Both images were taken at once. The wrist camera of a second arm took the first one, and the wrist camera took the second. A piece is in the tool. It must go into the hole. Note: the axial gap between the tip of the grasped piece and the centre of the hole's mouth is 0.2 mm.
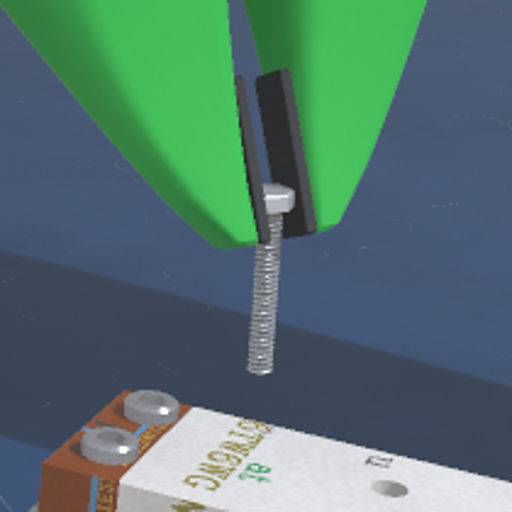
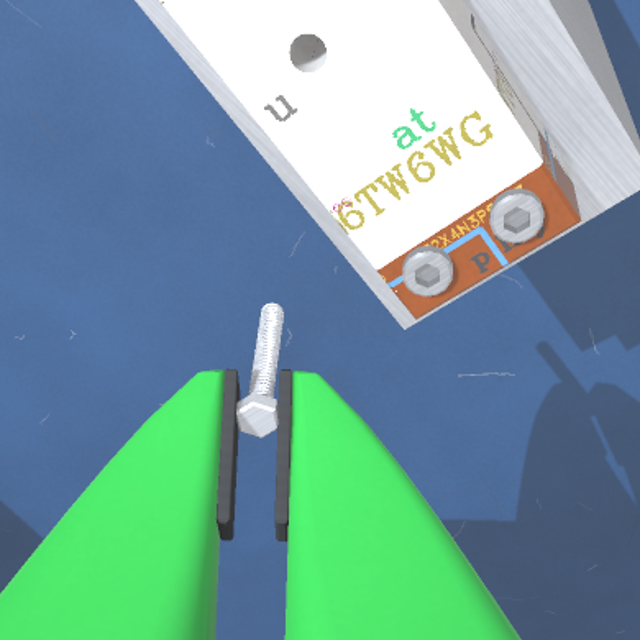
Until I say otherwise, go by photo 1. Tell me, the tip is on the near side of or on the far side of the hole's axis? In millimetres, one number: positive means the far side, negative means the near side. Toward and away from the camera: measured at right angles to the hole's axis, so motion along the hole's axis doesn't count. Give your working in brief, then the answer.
Photo 1: tip at [259, 370], hole at [389, 488]
Photo 2: tip at [272, 312], hole at [308, 53]
Let g be the gap along the axis, d the offset away from photo 1's camera, and s the offset to the right in photo 1
s ≈ -16.2 mm
In photo 1 it looks 11.4 mm out along the axis: 0.91 g + 0.41 d + 0.02 s = 11.4
In photo 2 it looks 30.4 mm out along the axis: 0.32 g + 0.89 d - 0.33 s = 30.4
Solving: g = 0.2 mm, d = 28.1 mm
Answer: 28.1
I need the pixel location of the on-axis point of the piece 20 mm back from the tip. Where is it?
[271, 208]
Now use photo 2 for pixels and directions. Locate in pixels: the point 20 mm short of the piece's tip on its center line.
[259, 409]
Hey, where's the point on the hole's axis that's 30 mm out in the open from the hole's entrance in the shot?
[271, 171]
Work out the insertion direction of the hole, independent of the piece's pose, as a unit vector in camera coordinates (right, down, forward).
[0.11, -0.66, 0.74]
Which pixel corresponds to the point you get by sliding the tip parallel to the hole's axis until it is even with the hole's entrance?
[273, 311]
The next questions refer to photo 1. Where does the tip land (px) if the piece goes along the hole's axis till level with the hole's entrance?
[259, 371]
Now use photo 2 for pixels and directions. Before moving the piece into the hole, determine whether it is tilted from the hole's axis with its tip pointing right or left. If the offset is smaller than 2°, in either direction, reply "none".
left
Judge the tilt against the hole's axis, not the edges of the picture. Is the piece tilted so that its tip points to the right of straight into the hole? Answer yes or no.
no
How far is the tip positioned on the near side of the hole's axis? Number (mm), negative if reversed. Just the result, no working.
-32.2
